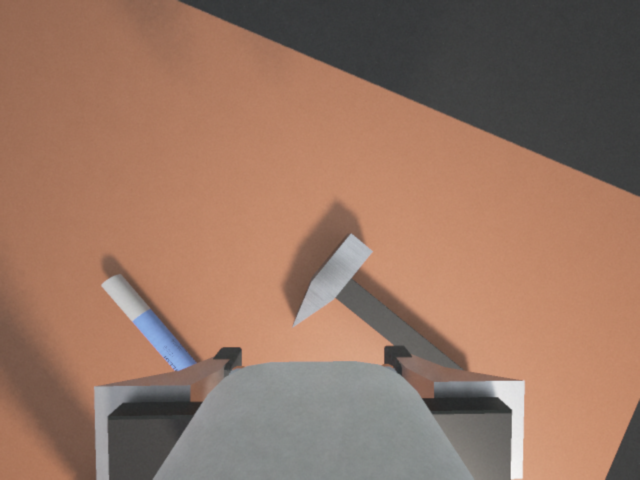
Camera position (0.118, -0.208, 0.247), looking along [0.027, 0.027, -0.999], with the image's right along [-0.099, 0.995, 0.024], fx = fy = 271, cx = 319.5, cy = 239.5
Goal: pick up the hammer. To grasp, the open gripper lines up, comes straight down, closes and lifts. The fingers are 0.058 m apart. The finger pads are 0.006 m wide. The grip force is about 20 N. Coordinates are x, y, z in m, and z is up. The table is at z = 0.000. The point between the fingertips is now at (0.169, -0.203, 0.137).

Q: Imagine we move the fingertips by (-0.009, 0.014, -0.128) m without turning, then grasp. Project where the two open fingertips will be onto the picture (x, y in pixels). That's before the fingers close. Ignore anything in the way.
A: (296, 281) and (362, 281)

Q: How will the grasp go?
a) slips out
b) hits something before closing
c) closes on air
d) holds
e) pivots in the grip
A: d

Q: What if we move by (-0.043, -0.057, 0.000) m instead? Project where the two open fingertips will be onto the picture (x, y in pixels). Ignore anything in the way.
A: (107, 238) and (254, 238)

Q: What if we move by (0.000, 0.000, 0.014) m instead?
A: (232, 375) and (393, 373)

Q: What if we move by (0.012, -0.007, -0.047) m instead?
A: (250, 340) and (349, 339)

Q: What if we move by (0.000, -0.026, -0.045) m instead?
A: (217, 317) and (319, 316)

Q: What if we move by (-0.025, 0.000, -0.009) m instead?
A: (252, 291) and (384, 290)

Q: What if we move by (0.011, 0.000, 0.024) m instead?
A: (220, 423) and (398, 420)
